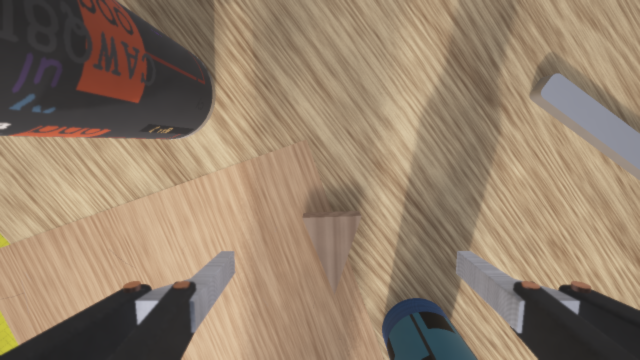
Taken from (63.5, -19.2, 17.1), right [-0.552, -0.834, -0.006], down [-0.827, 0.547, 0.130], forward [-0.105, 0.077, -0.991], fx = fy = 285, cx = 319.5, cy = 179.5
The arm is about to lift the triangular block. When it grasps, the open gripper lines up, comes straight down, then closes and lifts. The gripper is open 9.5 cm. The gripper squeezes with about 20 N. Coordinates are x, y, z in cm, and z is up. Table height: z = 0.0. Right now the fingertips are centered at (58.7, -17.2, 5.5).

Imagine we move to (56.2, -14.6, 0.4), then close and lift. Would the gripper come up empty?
No

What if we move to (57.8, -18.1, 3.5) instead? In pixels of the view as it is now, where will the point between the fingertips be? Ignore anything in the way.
(368, 250)

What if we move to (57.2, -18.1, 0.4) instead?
(364, 239)

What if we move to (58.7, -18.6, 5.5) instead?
(372, 245)

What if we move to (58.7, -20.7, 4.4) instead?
(407, 212)

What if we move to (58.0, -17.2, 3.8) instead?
(350, 258)

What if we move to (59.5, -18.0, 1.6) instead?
(344, 215)

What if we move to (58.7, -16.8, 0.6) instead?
(333, 231)
